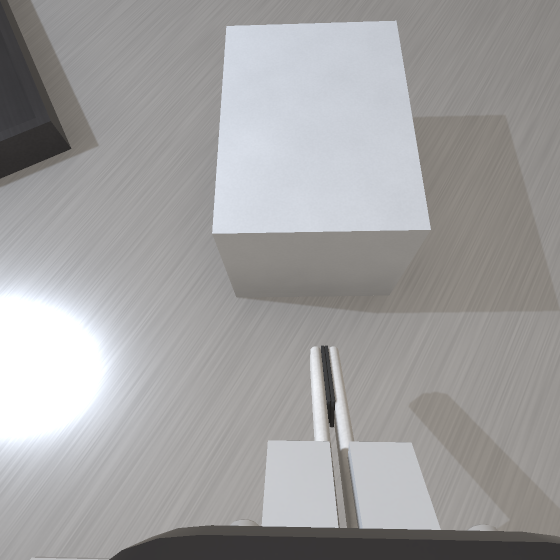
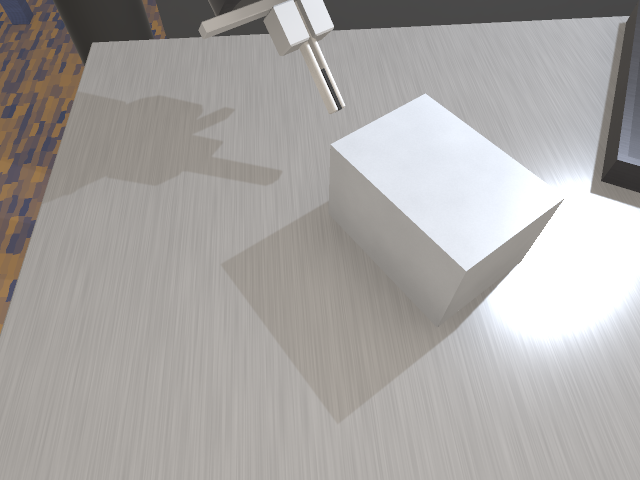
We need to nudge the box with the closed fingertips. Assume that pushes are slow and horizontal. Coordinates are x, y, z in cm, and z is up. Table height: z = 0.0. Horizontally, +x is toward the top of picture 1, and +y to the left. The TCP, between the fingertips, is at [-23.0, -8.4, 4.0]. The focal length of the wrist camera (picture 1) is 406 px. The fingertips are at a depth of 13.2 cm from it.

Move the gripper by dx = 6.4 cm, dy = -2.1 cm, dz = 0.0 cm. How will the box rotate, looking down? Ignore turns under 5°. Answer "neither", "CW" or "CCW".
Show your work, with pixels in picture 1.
The push goes from [323, 357] to [372, 191].
In picture 1, it goes mostly up.
The center of mass is at [311, 167]. Projected to the push's height, it's at [312, 150].
The push's line passes right of the center of mass.
Pushing up, right of the center of mass, turns it counterclockwise.
Answer: CCW

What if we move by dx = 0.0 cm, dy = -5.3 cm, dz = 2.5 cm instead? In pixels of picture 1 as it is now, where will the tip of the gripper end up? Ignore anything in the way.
[530, 336]

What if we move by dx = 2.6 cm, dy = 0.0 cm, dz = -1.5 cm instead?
[318, 298]

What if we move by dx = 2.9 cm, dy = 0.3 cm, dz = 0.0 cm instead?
[312, 275]

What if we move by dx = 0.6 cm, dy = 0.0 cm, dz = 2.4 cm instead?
[329, 319]

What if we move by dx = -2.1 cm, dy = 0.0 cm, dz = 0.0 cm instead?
[326, 424]

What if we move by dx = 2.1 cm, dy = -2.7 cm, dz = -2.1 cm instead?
[387, 313]
